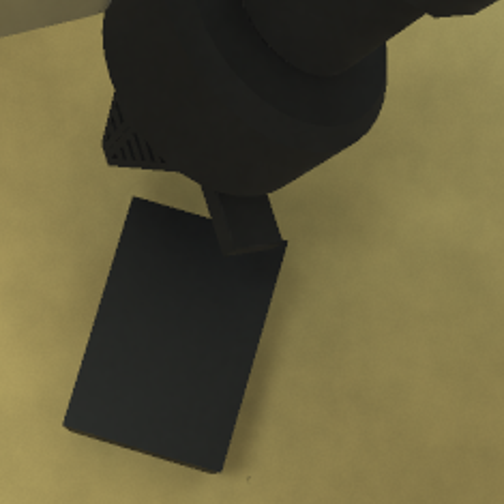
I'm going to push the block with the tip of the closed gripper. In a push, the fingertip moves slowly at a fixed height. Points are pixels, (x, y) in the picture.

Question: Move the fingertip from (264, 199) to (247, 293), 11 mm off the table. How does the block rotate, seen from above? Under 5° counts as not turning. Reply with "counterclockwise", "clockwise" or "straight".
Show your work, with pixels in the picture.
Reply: In the picture, it goes mostly down.
The center of mass is at (173, 341). Projected to the push's height, it's at (172, 345).
The push's line passes right of the center of mass.
Pushing down, right of the center of mass, turns it clockwise.
Answer: clockwise
